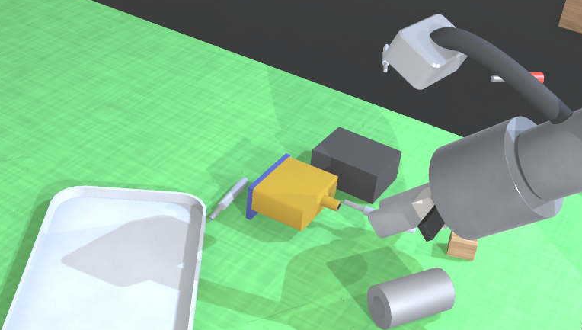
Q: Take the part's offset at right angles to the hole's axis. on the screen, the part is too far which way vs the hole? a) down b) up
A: b
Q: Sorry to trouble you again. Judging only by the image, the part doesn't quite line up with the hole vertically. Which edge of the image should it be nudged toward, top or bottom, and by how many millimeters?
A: Bottom, 5.1 mm
